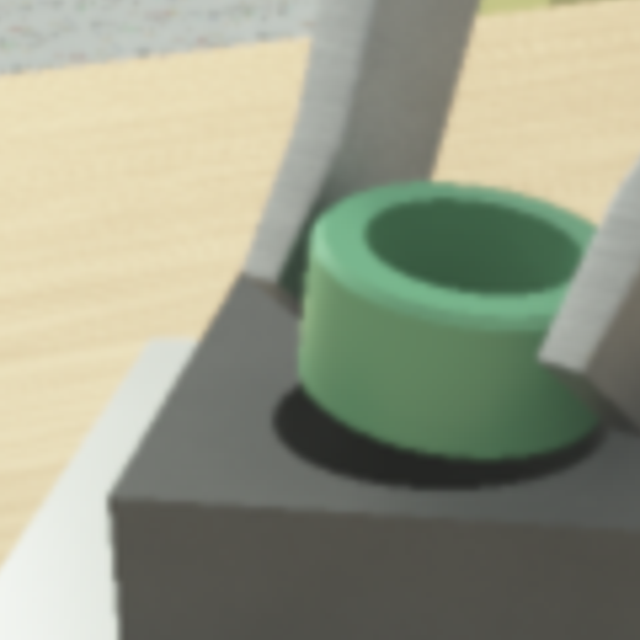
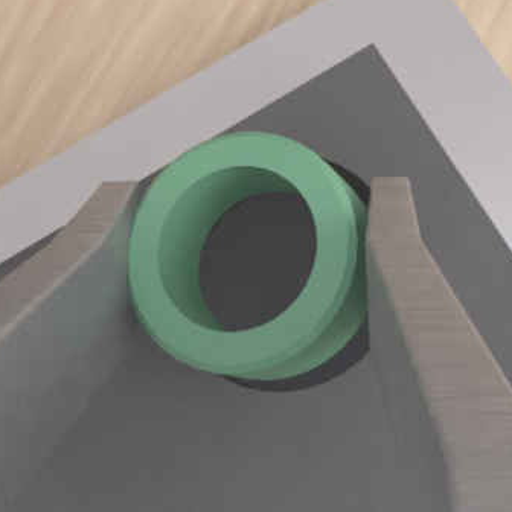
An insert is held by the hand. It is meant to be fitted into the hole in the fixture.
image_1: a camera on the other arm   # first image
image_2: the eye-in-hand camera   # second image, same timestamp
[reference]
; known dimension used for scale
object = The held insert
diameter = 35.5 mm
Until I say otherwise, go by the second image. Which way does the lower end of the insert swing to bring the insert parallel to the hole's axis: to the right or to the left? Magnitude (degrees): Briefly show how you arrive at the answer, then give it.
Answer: Lower end at (270, 265)
10 mm back along its center line: (250, 254)
If it were straight, that would be at (260, 254)
The difference has a component of 10.2 px to the left
At about 6.61 px/mm, that's 10.2 / 6.61 = 1.5 mm
Its rear end leans asin(1.5 / 10) = 9° that way, so its lower end points to the right
Answer: 9° left

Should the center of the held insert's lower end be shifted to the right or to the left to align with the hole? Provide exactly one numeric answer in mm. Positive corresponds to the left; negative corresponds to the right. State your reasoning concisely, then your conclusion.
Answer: Lower end at (270, 265), hole at (282, 268)
Gap along the axis ≈ 5.2 mm
Pushed straight in, it lands at (275, 270)
Its miss has a component of 7.6 px to the left
Scale that way ≈ 6.05 px/mm
Offset = 7.6 / 6.05 = 1.3 mm
Answer: -1.3

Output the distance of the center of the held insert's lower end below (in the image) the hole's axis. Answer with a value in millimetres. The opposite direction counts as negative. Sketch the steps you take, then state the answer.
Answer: Lower end at (270, 265), hole at (282, 268)
Gap along the axis ≈ 5.2 mm
Pushed straight in, it lands at (275, 270)
Its miss has a component of 2.2 px toward the bottom of the picture
Scale that way ≈ 6.09 px/mm
Offset = 2.2 / 6.09 = 0.4 mm
Answer: 0.4
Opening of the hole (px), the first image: (440, 417)
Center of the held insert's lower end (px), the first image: (452, 376)
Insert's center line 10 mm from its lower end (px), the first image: (465, 296)
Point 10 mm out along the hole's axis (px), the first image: (442, 335)
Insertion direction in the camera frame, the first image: [0.02, 0.84, 0.55]
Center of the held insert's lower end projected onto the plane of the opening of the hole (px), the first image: (450, 418)

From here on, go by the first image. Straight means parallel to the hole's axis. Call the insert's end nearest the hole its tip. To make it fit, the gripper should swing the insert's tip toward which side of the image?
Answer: Right

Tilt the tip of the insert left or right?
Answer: Right
